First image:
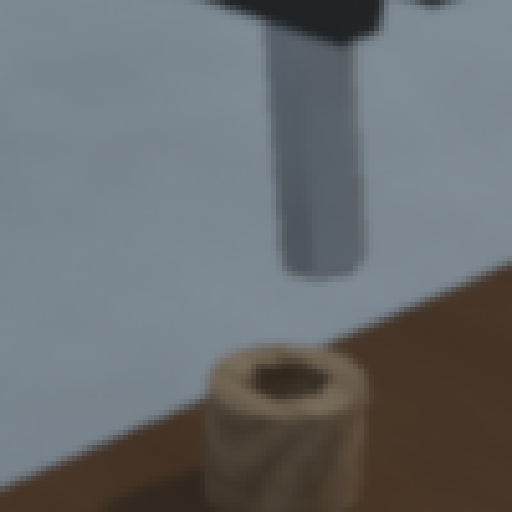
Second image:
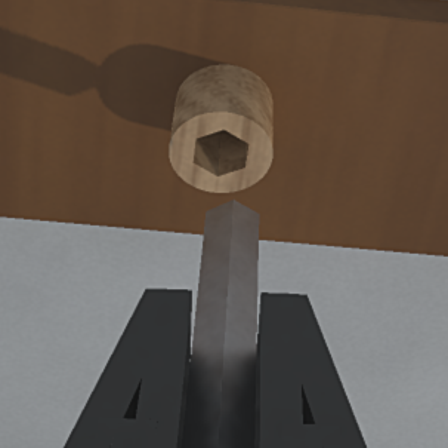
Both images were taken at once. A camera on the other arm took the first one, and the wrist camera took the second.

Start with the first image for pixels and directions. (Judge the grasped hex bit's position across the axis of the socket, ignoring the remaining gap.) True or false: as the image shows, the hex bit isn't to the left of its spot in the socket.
True
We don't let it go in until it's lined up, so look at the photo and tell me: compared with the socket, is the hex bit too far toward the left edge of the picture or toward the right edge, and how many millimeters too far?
Toward the right edge, 2.4 mm
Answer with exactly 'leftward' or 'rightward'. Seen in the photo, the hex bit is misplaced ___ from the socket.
rightward
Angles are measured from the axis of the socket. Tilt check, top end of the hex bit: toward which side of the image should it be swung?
Right
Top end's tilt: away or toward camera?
away
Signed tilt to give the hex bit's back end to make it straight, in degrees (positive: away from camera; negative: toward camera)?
-5°
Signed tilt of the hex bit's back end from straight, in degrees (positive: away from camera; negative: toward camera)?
+5°
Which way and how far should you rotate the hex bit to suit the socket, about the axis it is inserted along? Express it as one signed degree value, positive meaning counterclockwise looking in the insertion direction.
-4°
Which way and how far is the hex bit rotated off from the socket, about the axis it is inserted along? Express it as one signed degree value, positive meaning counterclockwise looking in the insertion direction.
+4°
